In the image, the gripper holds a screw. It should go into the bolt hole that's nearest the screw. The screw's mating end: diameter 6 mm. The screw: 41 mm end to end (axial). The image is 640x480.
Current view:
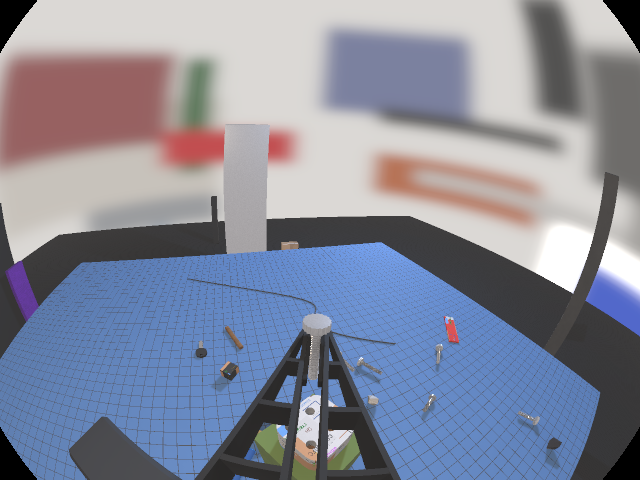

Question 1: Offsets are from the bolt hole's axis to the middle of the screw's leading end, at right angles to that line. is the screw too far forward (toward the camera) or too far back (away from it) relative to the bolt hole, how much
too far back, 3 mm
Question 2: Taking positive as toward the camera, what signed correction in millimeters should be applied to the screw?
+3 mm
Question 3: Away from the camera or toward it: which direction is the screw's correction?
Toward the camera.
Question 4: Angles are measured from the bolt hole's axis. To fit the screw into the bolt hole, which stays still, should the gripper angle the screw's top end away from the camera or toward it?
Angle the top end 6 degrees toward the camera.
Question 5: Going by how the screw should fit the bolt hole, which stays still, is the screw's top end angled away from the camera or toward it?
The top end is angled 6 degrees away from the camera.
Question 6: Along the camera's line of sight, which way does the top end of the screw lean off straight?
Away from the camera
